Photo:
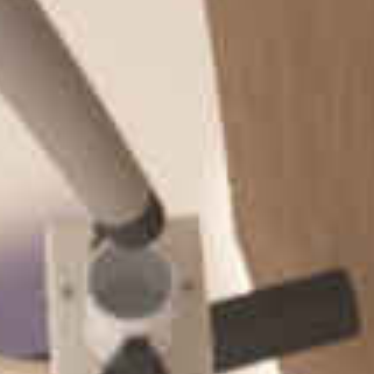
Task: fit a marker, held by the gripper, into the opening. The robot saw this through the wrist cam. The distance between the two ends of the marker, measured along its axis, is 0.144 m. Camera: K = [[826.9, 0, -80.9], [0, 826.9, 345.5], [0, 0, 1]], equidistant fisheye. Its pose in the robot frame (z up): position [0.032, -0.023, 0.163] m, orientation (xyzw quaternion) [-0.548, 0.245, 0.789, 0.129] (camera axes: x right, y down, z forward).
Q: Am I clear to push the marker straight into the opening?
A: No. Tilt the marker's tail end 18° right and 6° to the near side, pivoting on its leading end. Move the marker 8.2 mm to the near side. Then slide it straight in.

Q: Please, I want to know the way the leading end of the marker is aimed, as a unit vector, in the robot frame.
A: [-0.98, 0.10, -0.17]

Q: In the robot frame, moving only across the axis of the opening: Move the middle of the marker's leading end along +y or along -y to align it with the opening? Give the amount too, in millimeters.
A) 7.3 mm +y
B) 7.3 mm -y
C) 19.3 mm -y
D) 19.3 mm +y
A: B

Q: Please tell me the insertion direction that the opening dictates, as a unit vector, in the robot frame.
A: [-0.95, 0.29, 0.10]

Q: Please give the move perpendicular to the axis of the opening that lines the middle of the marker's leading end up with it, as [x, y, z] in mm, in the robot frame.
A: [-1.9, -7.3, 3.4]
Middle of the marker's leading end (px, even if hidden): (137, 223)
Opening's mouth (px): (131, 278)
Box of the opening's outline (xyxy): [89, 238, 173, 319]
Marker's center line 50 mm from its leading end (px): (61, 110)
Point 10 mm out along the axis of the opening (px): (131, 266)

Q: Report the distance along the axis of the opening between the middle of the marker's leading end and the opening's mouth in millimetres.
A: Hard to tell at this size: probably 0 to 23 mm. A closer look would settle it.
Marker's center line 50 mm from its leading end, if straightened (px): (139, 128)
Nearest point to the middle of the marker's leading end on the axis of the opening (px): (131, 253)
